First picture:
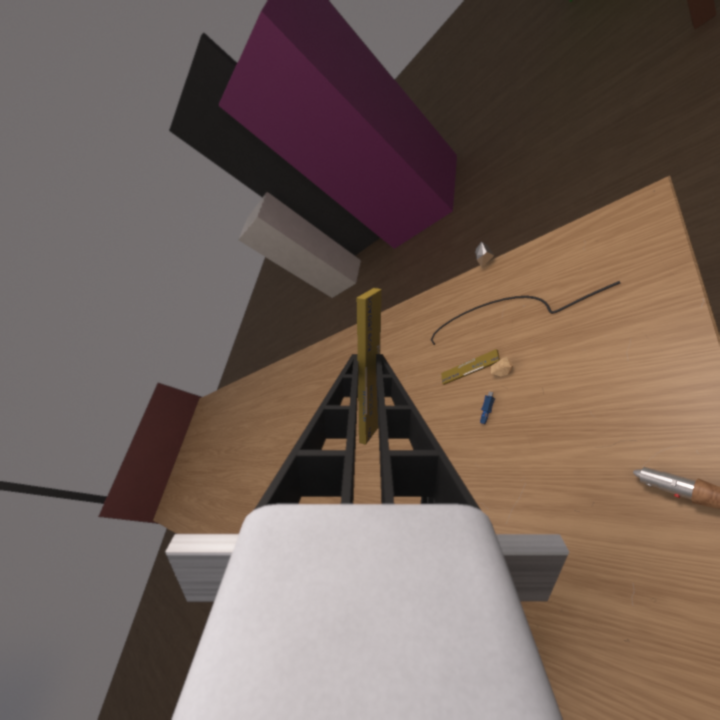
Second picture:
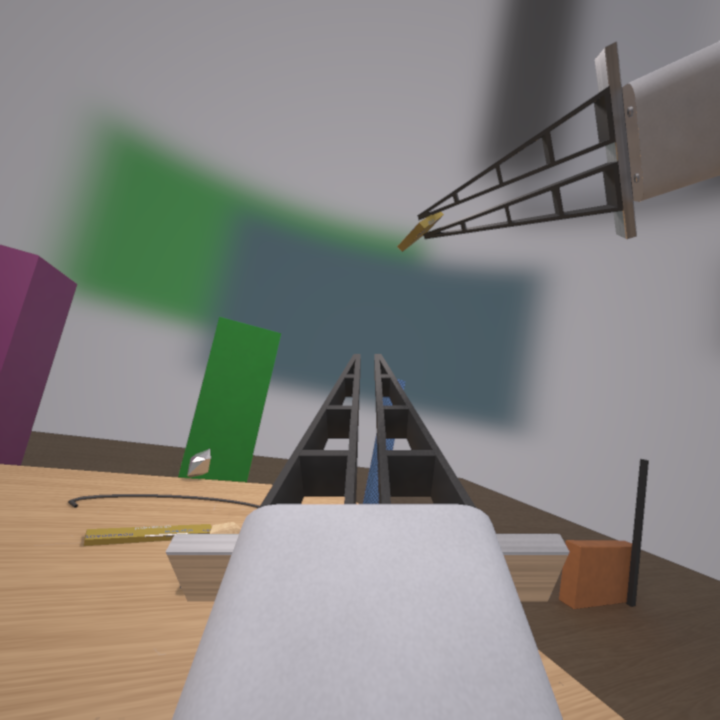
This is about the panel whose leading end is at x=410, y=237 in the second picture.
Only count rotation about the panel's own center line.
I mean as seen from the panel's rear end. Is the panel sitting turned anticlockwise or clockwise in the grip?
Clockwise
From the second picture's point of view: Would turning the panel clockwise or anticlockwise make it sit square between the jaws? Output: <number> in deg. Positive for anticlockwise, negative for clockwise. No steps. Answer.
-26
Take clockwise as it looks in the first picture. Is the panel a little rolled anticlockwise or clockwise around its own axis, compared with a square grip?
Clockwise
